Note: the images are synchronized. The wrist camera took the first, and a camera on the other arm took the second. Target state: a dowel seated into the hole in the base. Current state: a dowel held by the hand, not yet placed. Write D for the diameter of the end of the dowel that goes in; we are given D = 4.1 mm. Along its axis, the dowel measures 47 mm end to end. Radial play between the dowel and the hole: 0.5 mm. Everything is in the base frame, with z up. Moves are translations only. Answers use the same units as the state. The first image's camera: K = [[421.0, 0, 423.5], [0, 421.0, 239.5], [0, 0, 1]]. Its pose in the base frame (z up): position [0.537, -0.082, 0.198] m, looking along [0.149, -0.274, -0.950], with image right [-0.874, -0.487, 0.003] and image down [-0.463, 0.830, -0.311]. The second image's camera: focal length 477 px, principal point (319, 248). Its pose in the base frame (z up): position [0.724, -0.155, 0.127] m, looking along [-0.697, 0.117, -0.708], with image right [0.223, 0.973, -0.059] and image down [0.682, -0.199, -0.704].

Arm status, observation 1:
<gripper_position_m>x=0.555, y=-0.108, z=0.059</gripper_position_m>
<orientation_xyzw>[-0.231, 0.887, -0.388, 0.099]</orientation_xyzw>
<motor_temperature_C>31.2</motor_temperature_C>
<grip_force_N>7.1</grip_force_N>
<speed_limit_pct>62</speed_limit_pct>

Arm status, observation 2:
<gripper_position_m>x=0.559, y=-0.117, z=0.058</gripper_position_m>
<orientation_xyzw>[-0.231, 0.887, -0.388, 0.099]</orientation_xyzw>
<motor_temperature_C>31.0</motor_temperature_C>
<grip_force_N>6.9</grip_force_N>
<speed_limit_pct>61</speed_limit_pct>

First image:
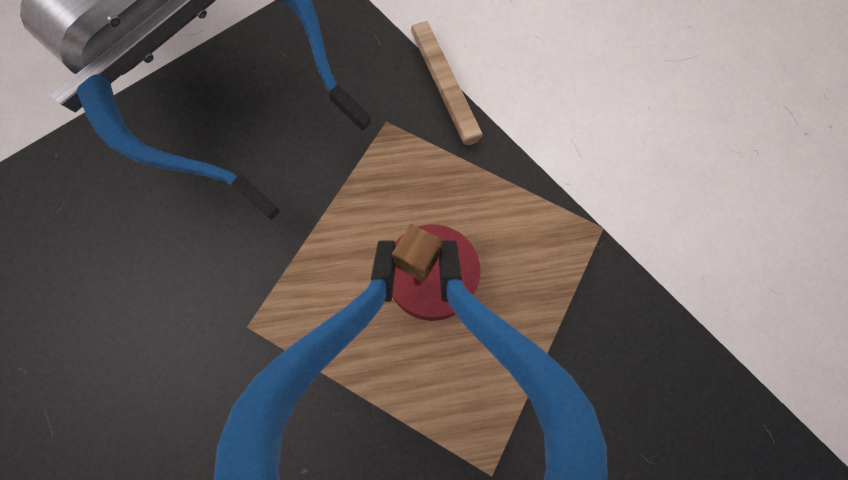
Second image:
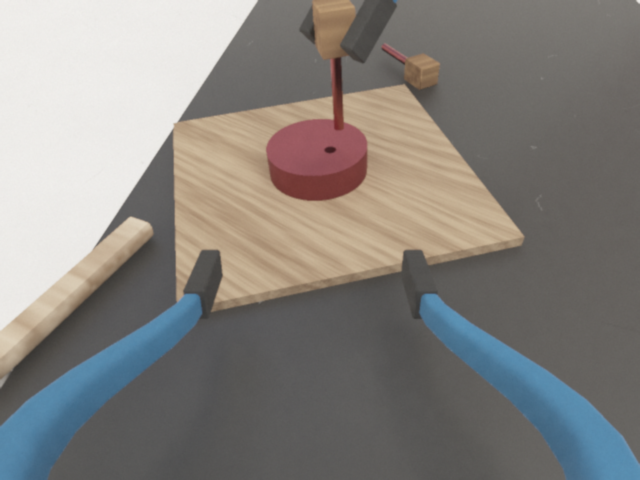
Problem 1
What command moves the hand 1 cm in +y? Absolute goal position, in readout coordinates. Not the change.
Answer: x=0.559, y=-0.107, z=0.058
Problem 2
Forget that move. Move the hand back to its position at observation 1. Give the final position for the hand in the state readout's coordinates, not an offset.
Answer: x=0.555, y=-0.108, z=0.059
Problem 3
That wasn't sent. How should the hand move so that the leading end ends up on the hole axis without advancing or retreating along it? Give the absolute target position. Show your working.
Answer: Now at x=0.559, y=-0.117, z=0.058
Move by x=0.003, y=-0.005, z=0.000
x: 0.559 + 0.003 = 0.562
y: -0.117 - 0.005 = -0.122
z: 0.058 + 0.000 = 0.058
=> x=0.562, y=-0.122, z=0.058
